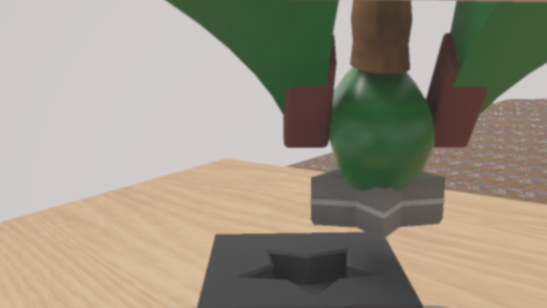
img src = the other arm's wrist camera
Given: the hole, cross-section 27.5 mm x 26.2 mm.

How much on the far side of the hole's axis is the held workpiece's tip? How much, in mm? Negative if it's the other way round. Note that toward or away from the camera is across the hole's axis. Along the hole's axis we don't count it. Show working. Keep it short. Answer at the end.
Tip at [374, 218], hole at [311, 267]
Gap along the axis ≈ 9.5 mm
Pushed straight in, it lands at [373, 262]
Its miss has a component of 5.8 px away from the camera
Scale that way ≈ 1.59 px/mm
Offset = 5.8 / 1.59 = 3.6 mm
Final answer: 3.6
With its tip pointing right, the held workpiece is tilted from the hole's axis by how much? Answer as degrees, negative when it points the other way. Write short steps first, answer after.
Tip at [374, 218]
30 mm back along its center line: [379, 68]
If it were straight, that would be at [378, 67]
The difference has a component of 0.4 px right
At about 5.23 px/mm, that's 0.4 / 5.23 = 0.1 mm
Its back end leans asin(0.1 / 30) = 0° that way
Final answer: 0
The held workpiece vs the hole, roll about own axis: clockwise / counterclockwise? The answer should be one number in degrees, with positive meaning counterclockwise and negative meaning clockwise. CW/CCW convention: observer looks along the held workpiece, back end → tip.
-1
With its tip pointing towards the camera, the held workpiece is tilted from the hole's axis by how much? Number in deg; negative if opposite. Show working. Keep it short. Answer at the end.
If it were straight, the held workpiece would be seen about 75° from end-on
It's seen about 72° from end-on
Its back end leans 75 - 72 = 3° towards the camera, so its tip points away from the camera
Final answer: -3
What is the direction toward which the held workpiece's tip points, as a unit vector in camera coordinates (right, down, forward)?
[-0.01, 0.95, 0.31]
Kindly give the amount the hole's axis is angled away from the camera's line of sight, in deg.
71
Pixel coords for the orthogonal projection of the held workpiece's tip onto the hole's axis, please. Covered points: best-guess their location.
[311, 222]
